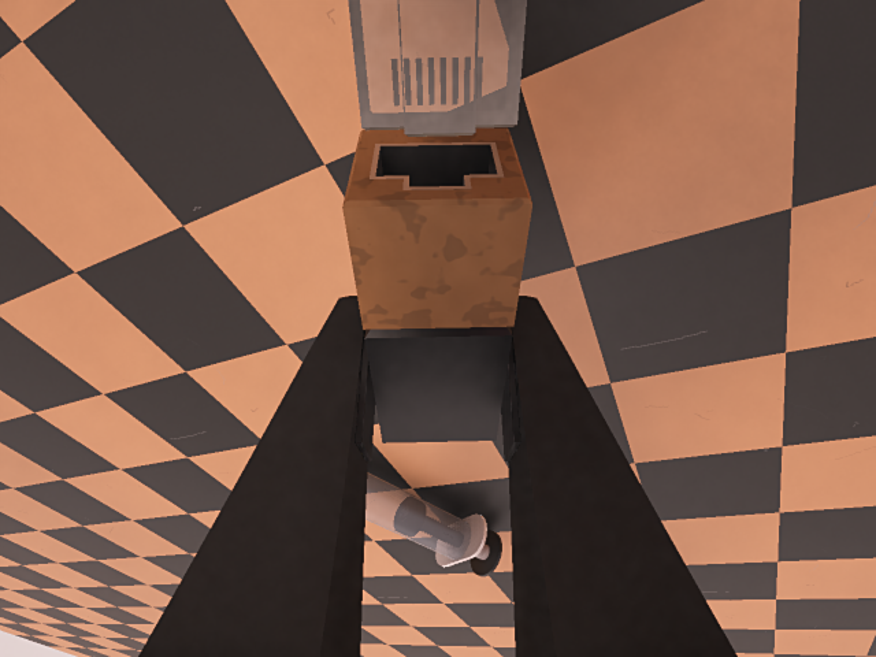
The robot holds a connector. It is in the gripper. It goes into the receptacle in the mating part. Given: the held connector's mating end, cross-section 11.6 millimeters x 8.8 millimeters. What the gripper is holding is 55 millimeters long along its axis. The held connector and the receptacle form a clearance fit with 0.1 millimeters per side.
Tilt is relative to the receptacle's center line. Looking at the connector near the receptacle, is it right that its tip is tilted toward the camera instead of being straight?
Yes

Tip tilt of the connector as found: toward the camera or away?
As found, the tip is tilted 9° toward the camera.

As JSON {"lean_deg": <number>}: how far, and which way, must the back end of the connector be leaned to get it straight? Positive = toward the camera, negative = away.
{"lean_deg": 9}

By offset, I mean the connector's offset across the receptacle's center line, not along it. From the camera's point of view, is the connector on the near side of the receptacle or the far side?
The near side.
